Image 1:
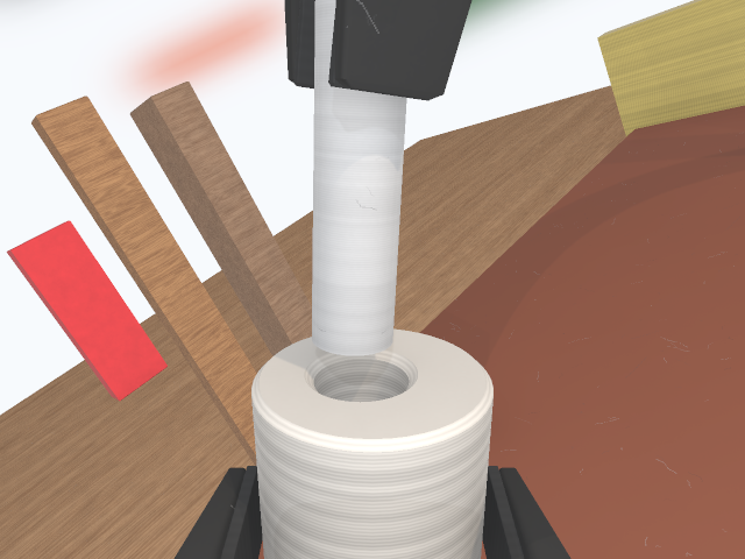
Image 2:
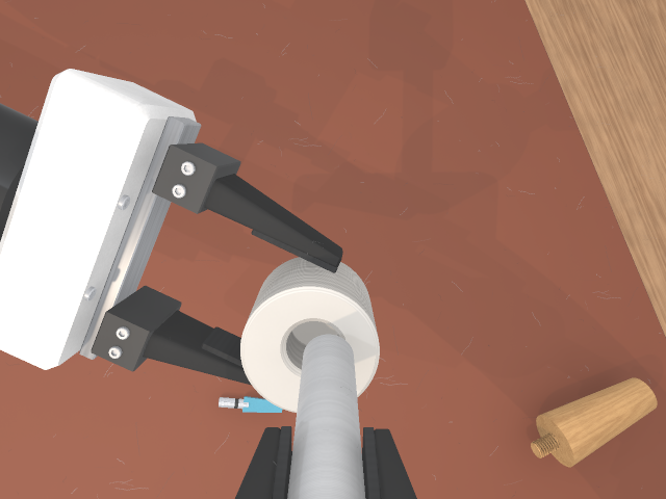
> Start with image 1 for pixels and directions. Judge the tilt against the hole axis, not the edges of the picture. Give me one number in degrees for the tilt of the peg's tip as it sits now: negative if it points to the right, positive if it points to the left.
+2°

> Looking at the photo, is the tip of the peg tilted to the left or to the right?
To the left.

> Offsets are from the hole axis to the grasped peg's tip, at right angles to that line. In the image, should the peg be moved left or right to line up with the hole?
Right

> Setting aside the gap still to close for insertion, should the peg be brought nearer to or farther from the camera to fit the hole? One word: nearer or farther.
nearer

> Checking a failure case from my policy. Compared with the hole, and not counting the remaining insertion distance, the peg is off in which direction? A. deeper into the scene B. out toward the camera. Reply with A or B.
A
